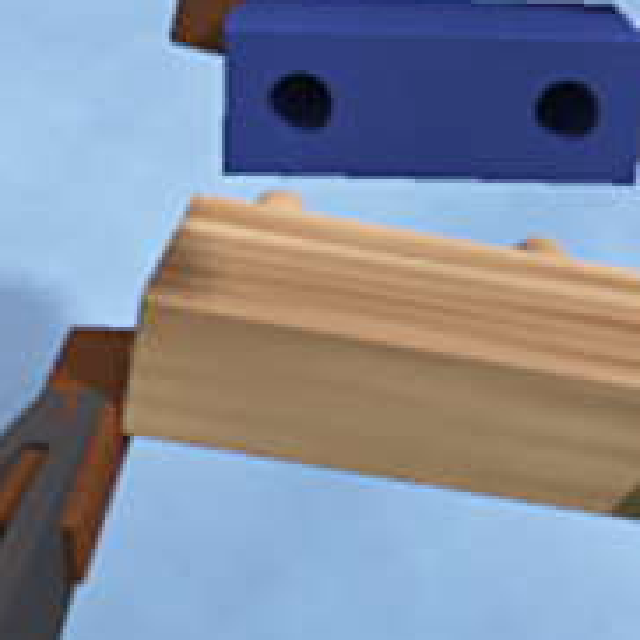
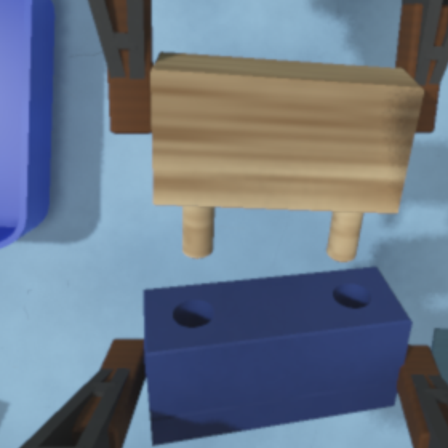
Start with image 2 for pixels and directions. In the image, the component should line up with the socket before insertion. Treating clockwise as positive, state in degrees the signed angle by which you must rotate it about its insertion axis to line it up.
-8°
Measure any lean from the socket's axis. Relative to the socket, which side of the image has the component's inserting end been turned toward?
Left
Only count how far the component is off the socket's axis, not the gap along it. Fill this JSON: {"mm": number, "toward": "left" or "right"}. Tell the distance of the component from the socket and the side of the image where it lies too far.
{"mm": 1.6, "toward": "left"}
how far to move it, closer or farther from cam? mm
closer, 15.7 mm
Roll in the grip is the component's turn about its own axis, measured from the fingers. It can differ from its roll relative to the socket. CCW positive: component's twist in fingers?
-8°
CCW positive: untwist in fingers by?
+8°
